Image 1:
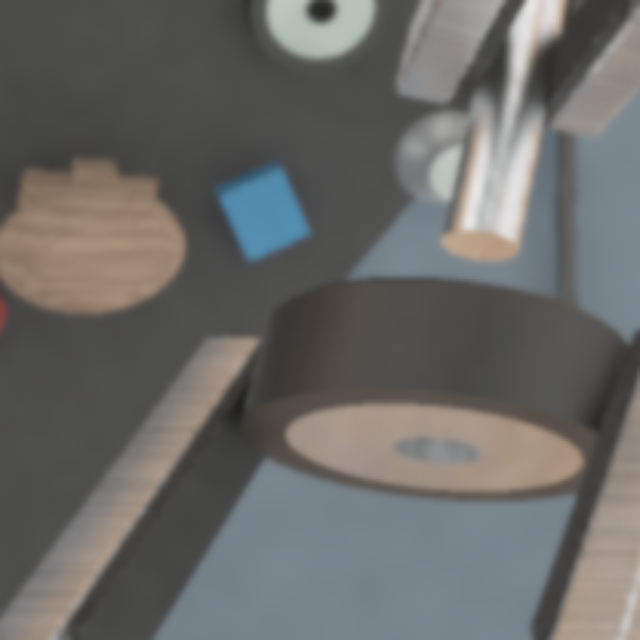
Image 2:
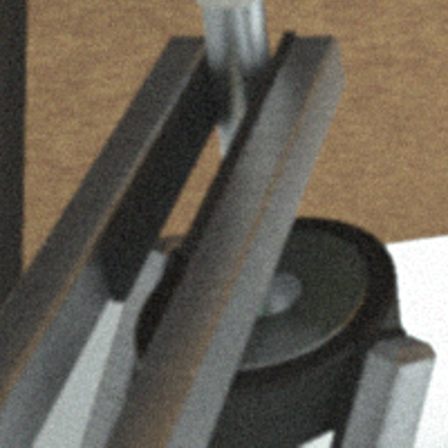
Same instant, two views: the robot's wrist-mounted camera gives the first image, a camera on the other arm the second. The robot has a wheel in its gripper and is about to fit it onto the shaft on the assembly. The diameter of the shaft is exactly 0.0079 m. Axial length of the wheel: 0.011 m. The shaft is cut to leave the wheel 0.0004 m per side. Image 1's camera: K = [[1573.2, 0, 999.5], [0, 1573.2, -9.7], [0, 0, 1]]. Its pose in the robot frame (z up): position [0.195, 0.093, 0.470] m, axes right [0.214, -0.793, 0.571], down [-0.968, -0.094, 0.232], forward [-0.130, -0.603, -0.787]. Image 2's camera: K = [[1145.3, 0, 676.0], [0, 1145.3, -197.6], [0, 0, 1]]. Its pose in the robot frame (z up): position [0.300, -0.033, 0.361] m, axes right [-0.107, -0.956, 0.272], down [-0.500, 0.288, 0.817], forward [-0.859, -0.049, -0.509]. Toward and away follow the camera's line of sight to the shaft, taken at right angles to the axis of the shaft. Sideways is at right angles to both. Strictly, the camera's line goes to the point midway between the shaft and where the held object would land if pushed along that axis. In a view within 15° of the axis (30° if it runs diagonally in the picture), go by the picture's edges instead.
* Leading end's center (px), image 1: [459, 343]
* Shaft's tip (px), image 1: [480, 245]
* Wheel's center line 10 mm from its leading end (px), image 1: [440, 439]
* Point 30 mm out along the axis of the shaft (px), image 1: [422, 530]
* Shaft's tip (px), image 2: [262, 230]
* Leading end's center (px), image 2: [269, 294]
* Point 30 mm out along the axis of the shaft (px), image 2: [283, 397]
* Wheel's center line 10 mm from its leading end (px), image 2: [276, 349]
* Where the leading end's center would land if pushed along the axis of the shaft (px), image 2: [261, 230]
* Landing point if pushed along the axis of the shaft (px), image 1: [479, 245]
